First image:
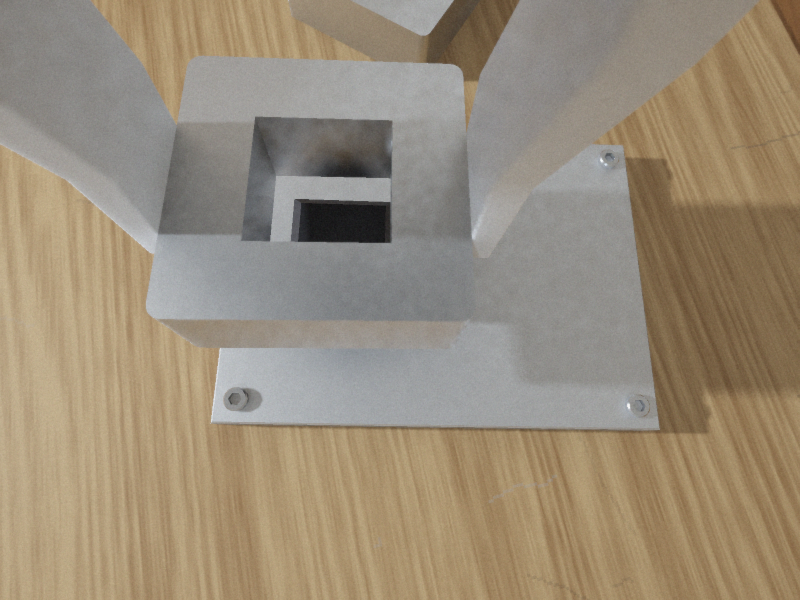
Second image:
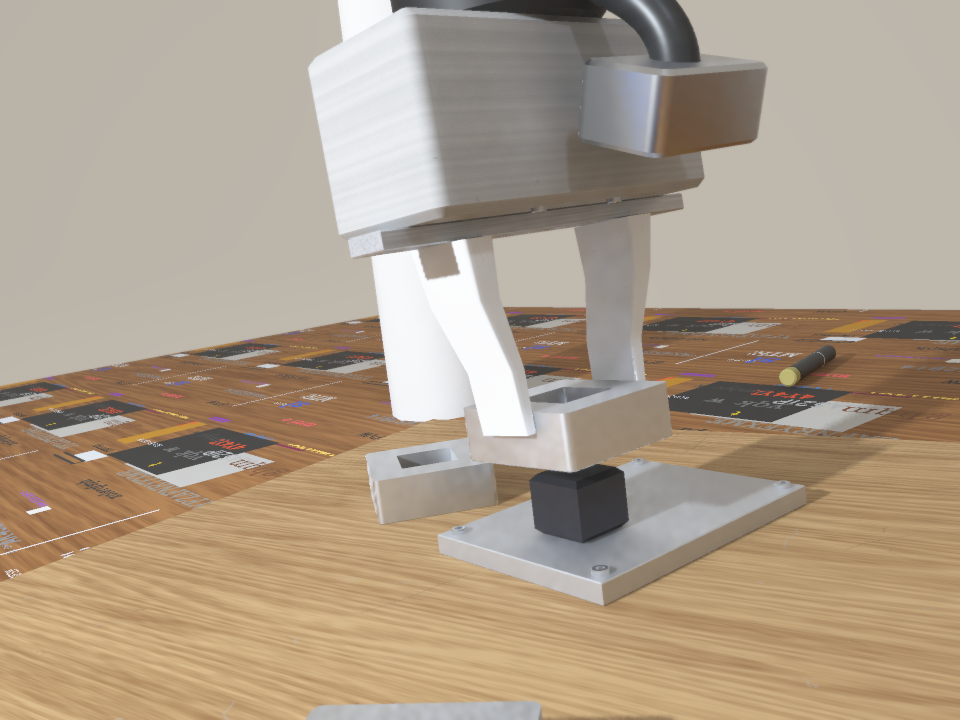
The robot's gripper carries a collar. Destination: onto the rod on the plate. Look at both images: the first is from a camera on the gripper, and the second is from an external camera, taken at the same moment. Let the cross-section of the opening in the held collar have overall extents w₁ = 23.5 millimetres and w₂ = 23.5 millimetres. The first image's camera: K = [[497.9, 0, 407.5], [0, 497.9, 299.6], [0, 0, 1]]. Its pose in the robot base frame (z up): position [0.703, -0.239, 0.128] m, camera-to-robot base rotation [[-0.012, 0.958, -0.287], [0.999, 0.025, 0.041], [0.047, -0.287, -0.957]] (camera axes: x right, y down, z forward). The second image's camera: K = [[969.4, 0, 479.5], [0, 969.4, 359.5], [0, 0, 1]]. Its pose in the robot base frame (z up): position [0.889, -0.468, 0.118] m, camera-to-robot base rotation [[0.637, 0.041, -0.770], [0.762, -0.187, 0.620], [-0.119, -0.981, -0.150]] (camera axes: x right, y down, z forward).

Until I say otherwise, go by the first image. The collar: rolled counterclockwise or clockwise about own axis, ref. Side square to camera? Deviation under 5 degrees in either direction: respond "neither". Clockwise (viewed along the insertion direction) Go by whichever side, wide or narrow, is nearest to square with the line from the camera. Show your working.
Across its lower end, its midline runs from [205, 225] to [454, 230]
Square to the camera, that would run from [205, 251] to [450, 206]
So it's rolled about 13° clockwise
Final answer: clockwise
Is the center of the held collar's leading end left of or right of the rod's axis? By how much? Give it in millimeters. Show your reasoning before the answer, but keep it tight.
Lower end at [331, 228], rod at [341, 243]
Gap along the axis ≈ 8.2 mm
Pushed straight on, it lands at [335, 244]
Its miss has a component of 6.6 px left
Scale that way ≈ 4.68 px/mm
Offset = 6.6 / 4.68 = 1.4 mm
Final answer: left, 1.4 mm
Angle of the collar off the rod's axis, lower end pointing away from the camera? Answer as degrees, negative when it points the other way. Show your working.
Lower end at [331, 228]
10 mm back along its center line: [325, 202]
If it were straight, that would be at [325, 204]
The difference has a component of 2.0 px away from the camera
At about 5.01 px/mm, that's 2.0 / 5.01 = 0.4 mm
Its rear end leans asin(0.4 / 10) = 2° that way, so its lower end points toward the camera
Final answer: -2
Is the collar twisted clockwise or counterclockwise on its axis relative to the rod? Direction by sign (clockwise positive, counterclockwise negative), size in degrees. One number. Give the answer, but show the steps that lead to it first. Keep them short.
Across its lower end, its midline runs from [205, 225] to [454, 230]
Matched to the rod, that would run from [205, 224] to [454, 232]
So it's rolled about 1° counterclockwise
Final answer: -1
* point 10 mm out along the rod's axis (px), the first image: [337, 223]
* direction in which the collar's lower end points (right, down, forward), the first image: [-0.05, 0.33, 0.94]
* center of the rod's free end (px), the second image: [575, 470]
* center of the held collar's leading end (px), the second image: [570, 447]
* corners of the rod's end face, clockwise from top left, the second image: [536, 473], [575, 459], [615, 466], [576, 481]
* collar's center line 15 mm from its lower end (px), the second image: [564, 403]
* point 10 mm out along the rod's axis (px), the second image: [572, 441]
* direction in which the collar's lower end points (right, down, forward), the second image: [0.14, 0.98, 0.12]
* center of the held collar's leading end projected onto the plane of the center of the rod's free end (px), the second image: [573, 471]
